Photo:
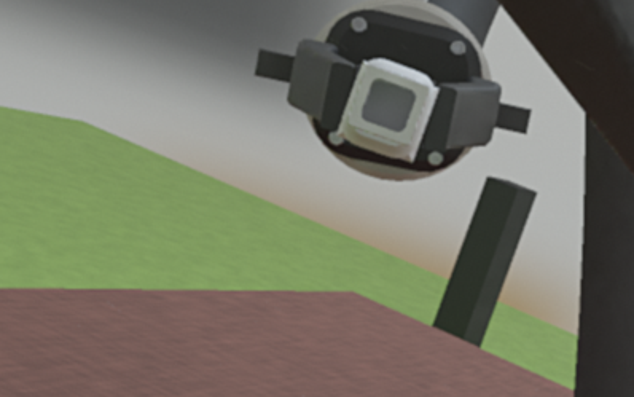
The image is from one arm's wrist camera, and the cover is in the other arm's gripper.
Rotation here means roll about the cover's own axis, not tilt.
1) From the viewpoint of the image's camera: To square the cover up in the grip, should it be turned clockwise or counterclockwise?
Counterclockwise
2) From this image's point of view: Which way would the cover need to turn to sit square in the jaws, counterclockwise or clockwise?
Counterclockwise
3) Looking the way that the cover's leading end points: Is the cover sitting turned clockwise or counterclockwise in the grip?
Counterclockwise
